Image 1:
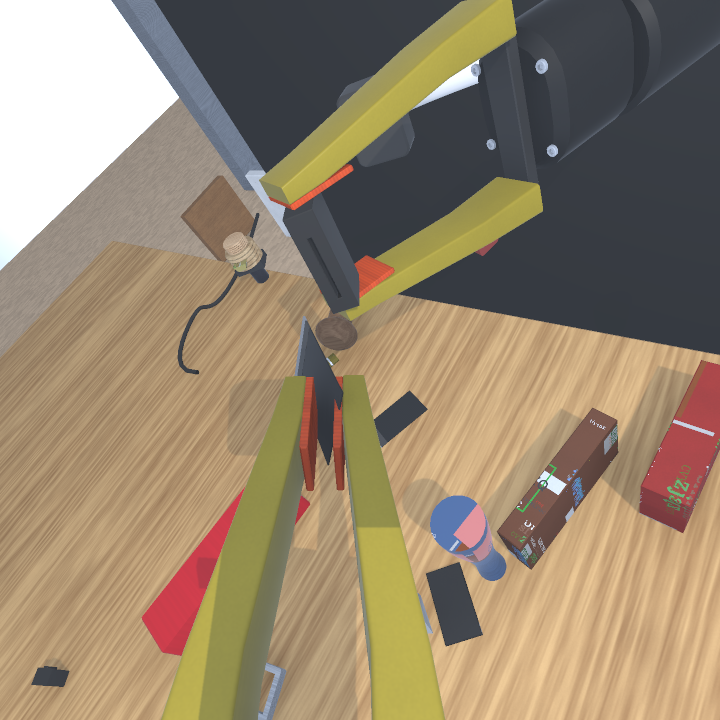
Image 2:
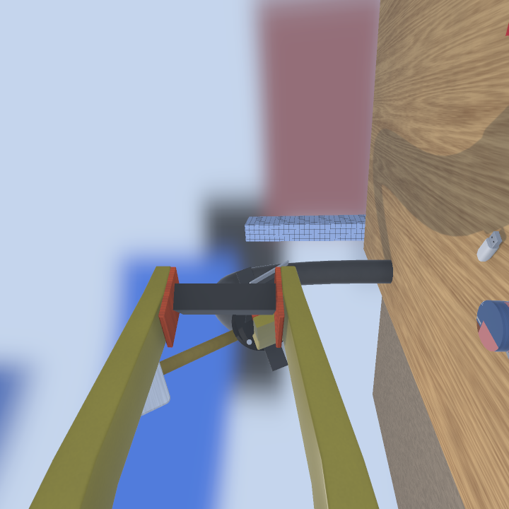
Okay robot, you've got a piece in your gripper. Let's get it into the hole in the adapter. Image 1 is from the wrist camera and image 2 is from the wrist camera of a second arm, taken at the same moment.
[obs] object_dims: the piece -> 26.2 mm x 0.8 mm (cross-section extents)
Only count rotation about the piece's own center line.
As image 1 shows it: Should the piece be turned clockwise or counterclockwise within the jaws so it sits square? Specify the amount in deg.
12.3° counterclockwise
